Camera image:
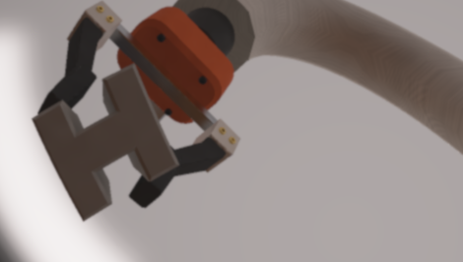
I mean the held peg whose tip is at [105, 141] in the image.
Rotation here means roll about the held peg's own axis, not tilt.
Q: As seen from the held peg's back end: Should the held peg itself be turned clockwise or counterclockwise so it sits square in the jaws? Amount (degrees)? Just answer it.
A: 22.0 degrees clockwise
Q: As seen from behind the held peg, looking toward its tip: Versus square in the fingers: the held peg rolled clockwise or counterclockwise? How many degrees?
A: 22.0 degrees counterclockwise
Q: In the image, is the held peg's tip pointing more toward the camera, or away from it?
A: Toward
